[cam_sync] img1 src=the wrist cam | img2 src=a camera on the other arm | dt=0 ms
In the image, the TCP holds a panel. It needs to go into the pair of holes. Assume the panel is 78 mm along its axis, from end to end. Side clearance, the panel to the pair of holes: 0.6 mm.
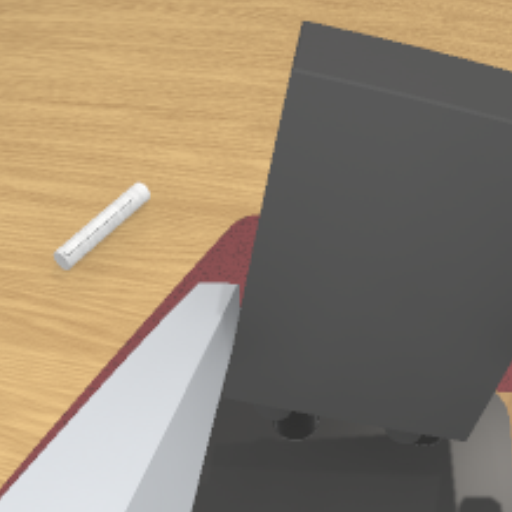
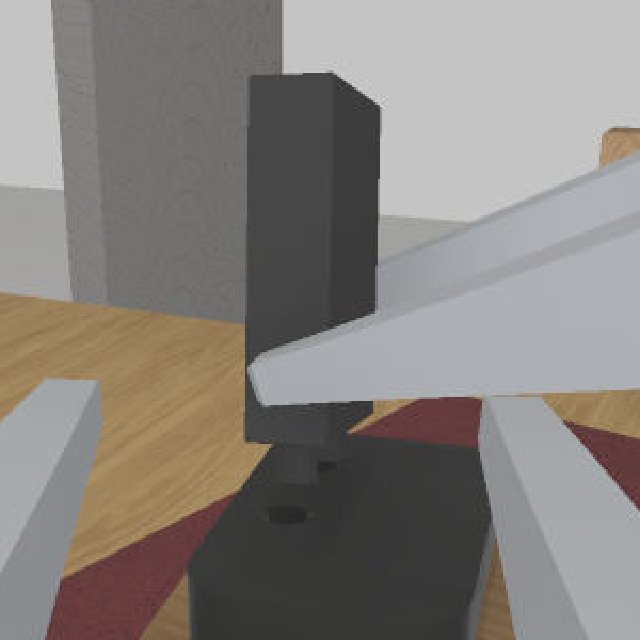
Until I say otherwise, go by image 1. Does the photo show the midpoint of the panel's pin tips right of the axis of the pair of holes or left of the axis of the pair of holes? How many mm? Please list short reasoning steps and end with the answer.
Lower end at [337, 418], pair of holes at [359, 423]
Gap along the axis ≈ 5.9 mm
Pushed straight in, it lands at [338, 434]
Its miss has a component of 21.3 px left
Scale that way ≈ 4.79 px/mm
Offset = 21.3 / 4.79 = 4.4 mm
So: Left, 4.4 mm
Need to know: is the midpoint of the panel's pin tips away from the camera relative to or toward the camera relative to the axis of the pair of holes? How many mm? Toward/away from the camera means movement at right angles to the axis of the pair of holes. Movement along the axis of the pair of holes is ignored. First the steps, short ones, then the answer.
Image 1: lower end at [337, 418], pair of holes at [359, 423]
Image 2: lower end at [313, 471], pair of holes at [304, 486]
Let g be the gap along the axis, d the offset away from image 1's camera, and s the offset to the right in image 1
s ≈ -4.5 mm
In image 1 it looks 0.9 mm out along the axis: 0.58 g + 0.82 d + 0.02 s = 0.9
In image 2 it looks 3.2 mm out along the axis: 0.91 g + 0.08 d + 0.42 s = 3.2
Solving: g = 5.9 mm, d = -2.9 mm
So: Toward, 2.9 mm
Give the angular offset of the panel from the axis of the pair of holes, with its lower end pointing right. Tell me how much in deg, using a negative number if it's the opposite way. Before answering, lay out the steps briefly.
Lower end at [337, 418]
50 mm back along its center line: [407, 230]
If it were straight, that would be at [335, 231]
The difference has a component of 71.9 px right
At about 6.31 px/mm, that's 71.9 / 6.31 = 11.4 mm
Its upper end leans asin(11.4 / 50) = 13° that way, so its lower end points left
So: -13
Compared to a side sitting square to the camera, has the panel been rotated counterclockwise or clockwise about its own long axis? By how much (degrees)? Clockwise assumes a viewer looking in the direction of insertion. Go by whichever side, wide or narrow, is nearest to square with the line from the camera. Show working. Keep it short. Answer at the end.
Across its lower end, its midline runs from [253, 402] to [419, 432]
Square to the camera, that would run from [258, 388] to [417, 447]
So it's rolled about 13° counterclockwise
So: Counterclockwise, 13°
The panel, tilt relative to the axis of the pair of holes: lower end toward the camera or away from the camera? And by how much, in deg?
Toward, 2°
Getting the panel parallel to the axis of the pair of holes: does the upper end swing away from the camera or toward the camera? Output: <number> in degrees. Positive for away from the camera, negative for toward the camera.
-2
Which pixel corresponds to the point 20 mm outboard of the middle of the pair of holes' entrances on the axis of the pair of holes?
[360, 362]
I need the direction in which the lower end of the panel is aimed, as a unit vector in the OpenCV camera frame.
[-0.22, 0.71, 0.67]
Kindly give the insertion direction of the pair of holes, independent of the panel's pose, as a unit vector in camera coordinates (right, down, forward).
[0.01, 0.71, 0.71]
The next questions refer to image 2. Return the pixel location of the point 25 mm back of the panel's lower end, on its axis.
[315, 352]
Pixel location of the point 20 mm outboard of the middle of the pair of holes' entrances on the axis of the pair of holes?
[304, 400]
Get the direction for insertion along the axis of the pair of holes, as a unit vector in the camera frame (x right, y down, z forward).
[0.02, 0.94, 0.34]
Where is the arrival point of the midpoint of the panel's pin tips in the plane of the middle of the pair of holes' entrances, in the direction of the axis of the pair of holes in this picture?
[313, 496]
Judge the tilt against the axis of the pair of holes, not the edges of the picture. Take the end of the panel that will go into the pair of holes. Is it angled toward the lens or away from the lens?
Toward the lens
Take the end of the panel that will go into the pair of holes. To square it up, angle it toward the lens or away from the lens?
Away from the lens
